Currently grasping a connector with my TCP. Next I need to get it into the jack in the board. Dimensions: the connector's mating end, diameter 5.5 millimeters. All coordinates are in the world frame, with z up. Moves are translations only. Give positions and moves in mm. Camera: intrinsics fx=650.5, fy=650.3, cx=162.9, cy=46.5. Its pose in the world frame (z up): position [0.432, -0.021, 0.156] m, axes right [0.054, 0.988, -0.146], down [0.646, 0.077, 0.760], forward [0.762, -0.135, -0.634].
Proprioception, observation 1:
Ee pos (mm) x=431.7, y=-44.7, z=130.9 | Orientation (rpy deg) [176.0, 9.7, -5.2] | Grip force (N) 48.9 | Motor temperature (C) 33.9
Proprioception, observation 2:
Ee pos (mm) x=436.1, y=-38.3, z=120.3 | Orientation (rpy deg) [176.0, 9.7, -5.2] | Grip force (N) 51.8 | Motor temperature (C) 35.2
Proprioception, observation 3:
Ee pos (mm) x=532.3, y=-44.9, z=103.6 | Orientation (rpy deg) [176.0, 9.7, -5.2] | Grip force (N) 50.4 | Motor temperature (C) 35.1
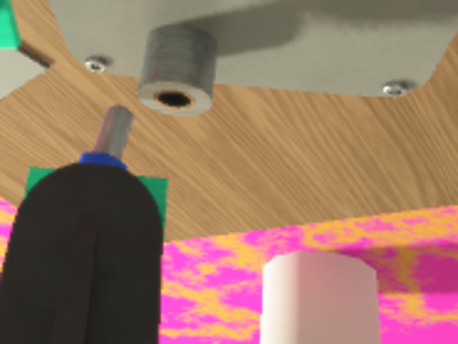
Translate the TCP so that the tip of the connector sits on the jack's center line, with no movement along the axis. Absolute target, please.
x=531.2, y=-35.3, z=103.8

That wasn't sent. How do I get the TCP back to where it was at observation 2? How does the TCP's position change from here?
x=-96.2, y=6.6, z=16.7
